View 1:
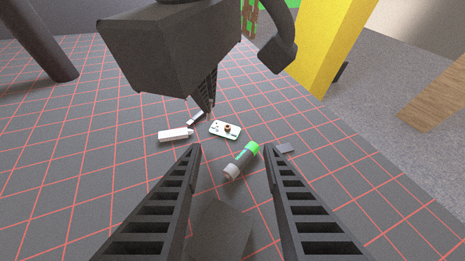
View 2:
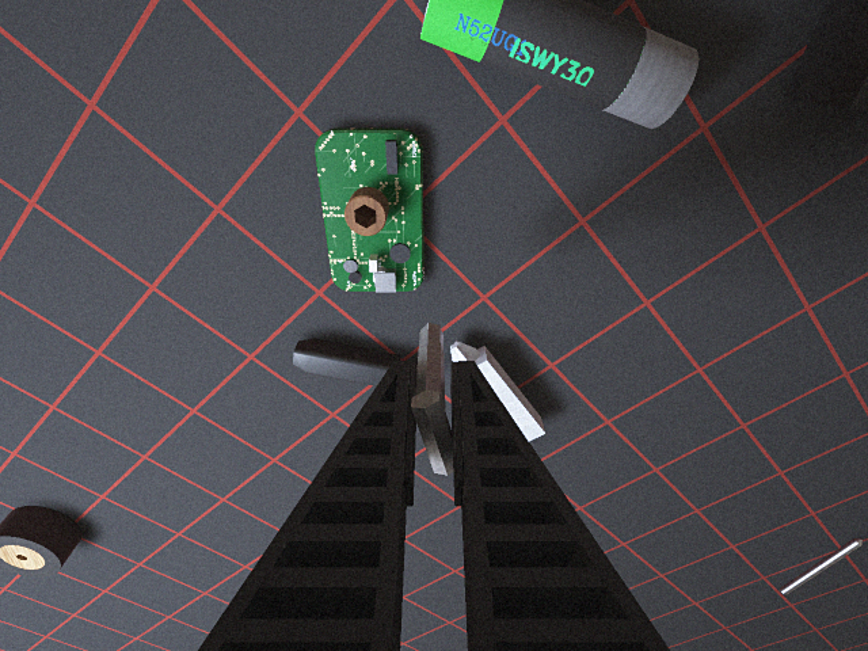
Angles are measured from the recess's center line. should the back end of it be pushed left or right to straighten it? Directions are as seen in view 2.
right
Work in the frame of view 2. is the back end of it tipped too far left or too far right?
left
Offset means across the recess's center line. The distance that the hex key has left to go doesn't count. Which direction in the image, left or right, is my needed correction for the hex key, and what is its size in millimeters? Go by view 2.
Left, 25.3 mm
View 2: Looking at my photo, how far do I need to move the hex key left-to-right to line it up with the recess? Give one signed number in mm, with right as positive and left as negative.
-25.3 mm
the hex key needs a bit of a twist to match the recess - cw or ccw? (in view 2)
cw
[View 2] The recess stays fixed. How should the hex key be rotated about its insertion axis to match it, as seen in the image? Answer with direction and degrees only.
clockwise 16 degrees
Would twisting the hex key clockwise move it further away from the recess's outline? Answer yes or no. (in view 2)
No
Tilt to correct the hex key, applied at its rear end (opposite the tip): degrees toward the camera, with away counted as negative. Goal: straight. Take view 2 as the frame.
-9°
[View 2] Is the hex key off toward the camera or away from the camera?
away from the camera
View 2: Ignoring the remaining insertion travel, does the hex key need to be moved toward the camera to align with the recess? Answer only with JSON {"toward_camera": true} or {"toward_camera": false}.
{"toward_camera": true}
